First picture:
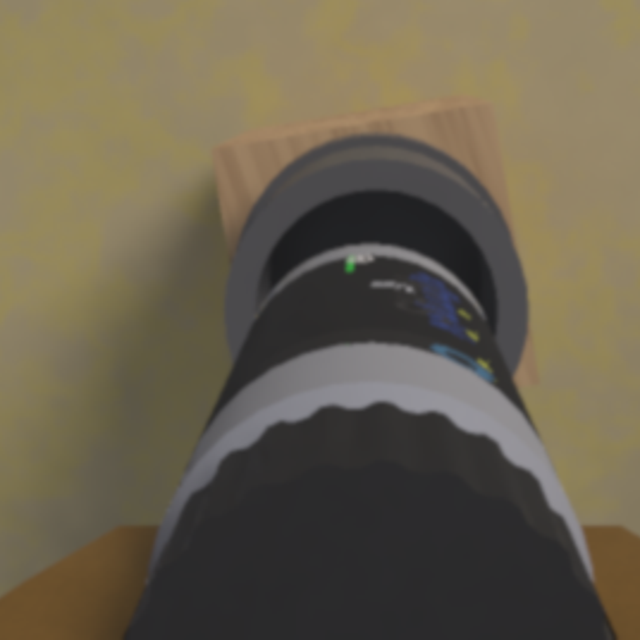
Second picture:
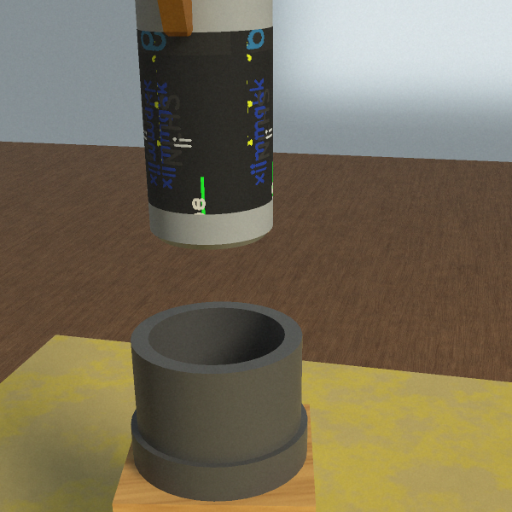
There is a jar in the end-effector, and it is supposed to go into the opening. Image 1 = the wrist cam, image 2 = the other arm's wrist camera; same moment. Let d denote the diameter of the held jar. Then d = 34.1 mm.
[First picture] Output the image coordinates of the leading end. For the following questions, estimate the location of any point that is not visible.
[370, 367]
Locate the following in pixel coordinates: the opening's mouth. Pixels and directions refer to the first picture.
[376, 311]
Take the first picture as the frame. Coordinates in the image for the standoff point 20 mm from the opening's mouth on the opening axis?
[377, 342]
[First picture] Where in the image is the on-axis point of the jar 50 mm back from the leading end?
[370, 521]
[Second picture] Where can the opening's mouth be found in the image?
[216, 334]
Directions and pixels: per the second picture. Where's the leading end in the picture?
[211, 232]
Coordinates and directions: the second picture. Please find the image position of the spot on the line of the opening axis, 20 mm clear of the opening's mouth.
[214, 270]
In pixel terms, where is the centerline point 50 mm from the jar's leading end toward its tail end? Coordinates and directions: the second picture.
[205, 43]
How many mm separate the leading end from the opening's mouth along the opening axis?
30.8 mm
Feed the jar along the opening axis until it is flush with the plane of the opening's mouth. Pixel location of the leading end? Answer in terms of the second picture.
[215, 332]
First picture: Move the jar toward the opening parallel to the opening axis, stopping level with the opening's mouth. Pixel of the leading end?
[370, 315]
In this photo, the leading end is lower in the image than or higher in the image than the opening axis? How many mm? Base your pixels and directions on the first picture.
Lower, 0.7 mm
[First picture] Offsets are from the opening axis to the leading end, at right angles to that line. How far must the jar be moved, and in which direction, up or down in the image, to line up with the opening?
0.7 mm up
